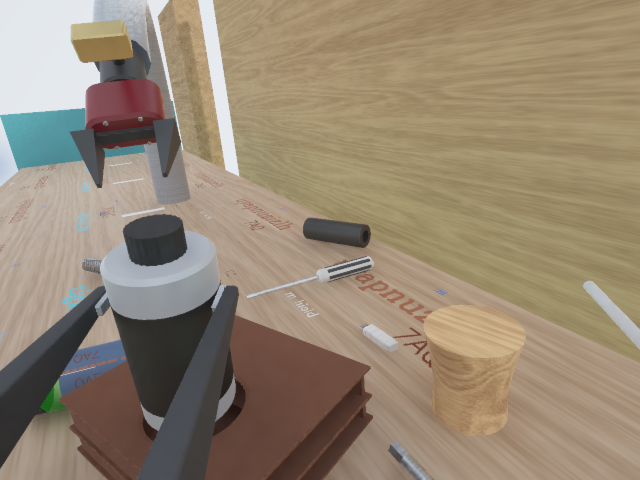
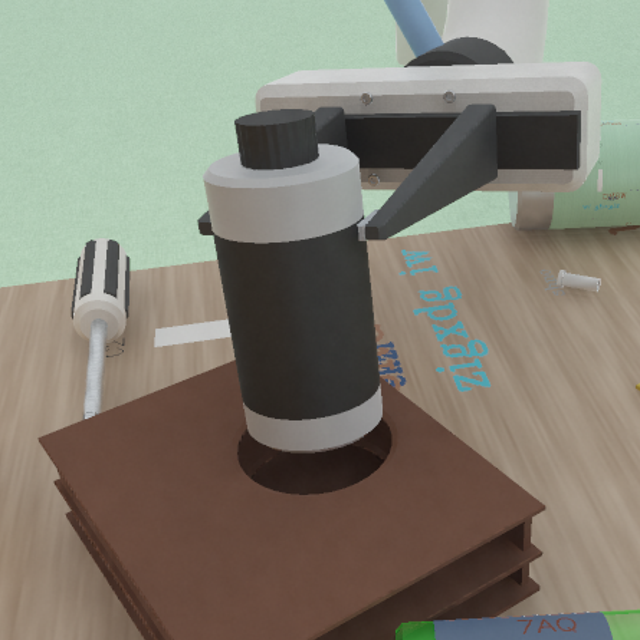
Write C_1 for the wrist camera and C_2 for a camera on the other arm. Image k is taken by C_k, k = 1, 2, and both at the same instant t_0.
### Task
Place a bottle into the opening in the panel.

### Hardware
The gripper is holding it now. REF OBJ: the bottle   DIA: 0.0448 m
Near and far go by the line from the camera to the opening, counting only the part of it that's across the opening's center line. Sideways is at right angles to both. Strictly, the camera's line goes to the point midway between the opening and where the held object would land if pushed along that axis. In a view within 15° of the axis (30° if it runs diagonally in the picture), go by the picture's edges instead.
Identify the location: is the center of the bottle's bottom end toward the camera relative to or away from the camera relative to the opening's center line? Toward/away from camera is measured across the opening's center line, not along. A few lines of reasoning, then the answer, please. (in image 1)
Image 1: lower end at x=191, y=398, opening at x=195, y=404
Image 2: lower end at x=315, y=421, opening at x=314, y=440
Let g be the gap along the axis, d the offset away from image 1's camera, and s the offset to the right in image 1
s ≈ -1.2 mm
In image 1 it looks 3.5 mm out along the axis: 0.79 g + 0.62 d = 3.5
In image 2 it looks 6.2 mm out along the axis: 0.79 g - 0.62 d + 0.02 s = 6.2
Solving: g = 6.2 mm, d = -2.2 mm
So: toward
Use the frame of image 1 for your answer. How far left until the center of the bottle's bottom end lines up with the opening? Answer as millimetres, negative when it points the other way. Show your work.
Lower end at x=191, y=398, opening at x=195, y=404
Gap along the axis ≈ 6.2 mm
Pushed straight in, it lands at x=193, y=407
Its miss has a component of 2.6 px left
Scale that way ≈ 2.1 px/mm
Offset = 2.6 / 2.1 = 1.2 mm
So: -1.2
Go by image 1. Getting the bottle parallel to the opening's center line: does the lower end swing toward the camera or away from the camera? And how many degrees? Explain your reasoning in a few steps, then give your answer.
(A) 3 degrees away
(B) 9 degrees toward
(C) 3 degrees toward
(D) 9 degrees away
If it were straight, the bottle would be seen about 53° from end-on
It's seen about 44° from end-on
Its back end leans 53 - 44 = 9° toward the camera, so its lower end points away from the camera
So: B
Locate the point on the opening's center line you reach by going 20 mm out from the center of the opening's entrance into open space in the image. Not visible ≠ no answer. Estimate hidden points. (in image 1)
x=187, y=372
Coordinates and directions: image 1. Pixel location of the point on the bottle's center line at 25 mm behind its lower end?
x=183, y=361
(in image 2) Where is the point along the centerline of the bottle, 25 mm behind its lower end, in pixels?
x=306, y=352
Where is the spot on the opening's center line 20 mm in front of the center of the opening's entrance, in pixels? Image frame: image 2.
x=308, y=392
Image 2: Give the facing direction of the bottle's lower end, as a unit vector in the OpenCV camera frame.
[0.08, 0.87, 0.49]
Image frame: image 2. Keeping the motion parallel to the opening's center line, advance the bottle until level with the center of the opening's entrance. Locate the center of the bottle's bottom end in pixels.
x=317, y=436
